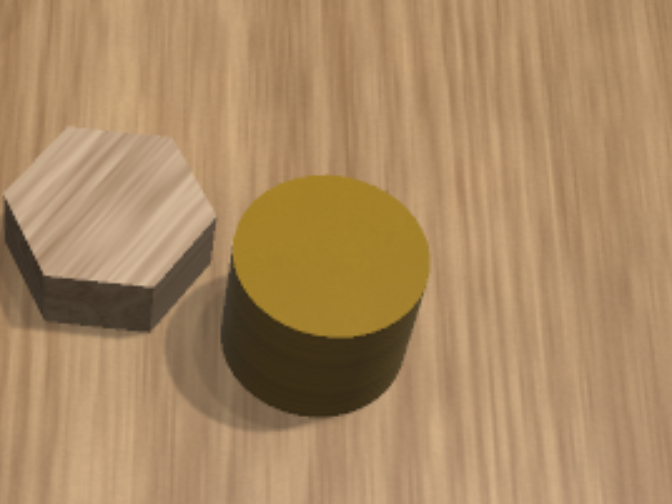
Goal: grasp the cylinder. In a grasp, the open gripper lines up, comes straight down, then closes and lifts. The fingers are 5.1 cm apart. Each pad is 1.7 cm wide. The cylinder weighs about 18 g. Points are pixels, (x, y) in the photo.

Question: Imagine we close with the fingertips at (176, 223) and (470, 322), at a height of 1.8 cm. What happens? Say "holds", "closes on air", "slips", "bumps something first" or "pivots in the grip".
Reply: holds
